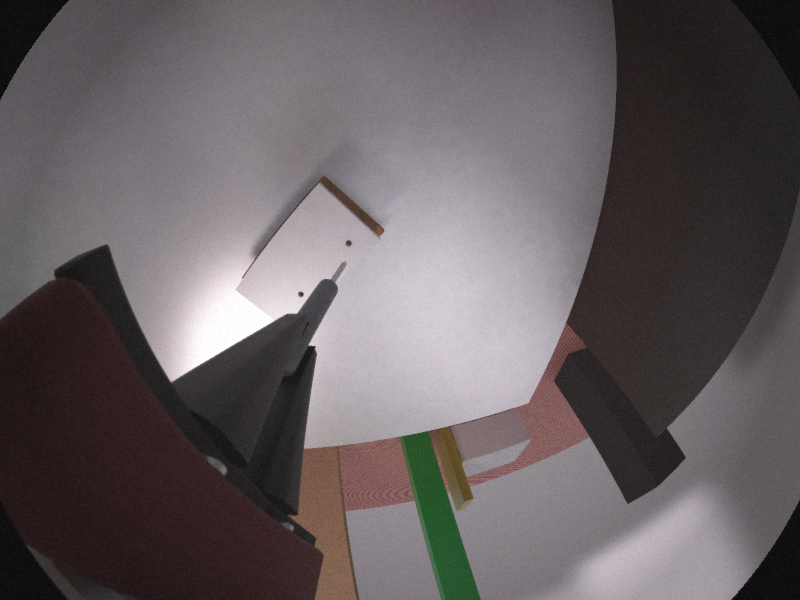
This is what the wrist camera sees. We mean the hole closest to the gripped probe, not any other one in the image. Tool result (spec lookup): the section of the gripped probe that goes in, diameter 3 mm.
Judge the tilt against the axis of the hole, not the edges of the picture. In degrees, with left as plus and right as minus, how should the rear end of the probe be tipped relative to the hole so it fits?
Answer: -10°
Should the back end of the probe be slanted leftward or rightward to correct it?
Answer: It should be slanted rightward.
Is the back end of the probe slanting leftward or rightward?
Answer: It slants leftward.
